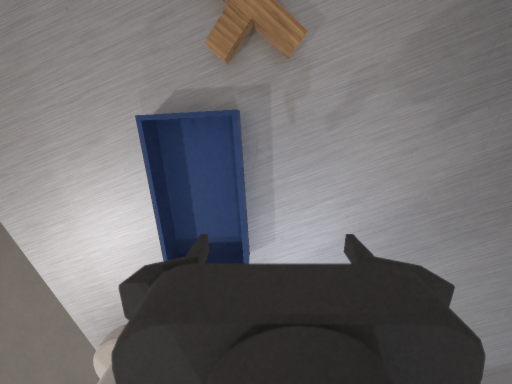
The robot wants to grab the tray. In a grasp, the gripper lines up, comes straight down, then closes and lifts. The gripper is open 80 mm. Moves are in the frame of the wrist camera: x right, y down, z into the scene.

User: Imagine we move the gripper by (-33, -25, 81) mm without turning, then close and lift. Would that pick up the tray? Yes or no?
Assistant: Yes
